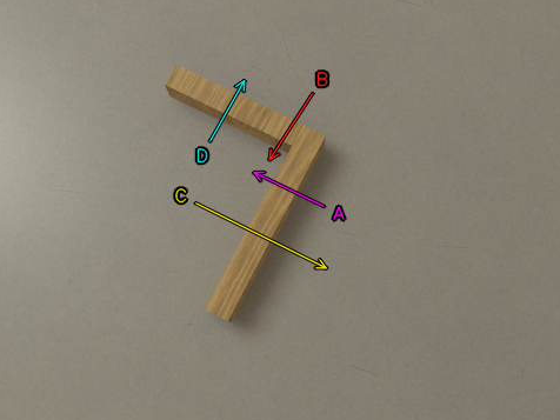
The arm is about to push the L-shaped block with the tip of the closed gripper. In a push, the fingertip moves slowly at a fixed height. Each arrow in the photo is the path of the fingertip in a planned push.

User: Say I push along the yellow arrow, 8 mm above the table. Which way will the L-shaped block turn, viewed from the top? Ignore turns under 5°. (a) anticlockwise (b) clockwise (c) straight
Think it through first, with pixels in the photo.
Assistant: The push goes from (195, 203) to (326, 267).
In the photo, it goes mostly right.
The center of mass is at (253, 175).
The push's line passes below the center of mass.
Pushing right, below the center of mass, turns it counterclockwise.
Answer: a
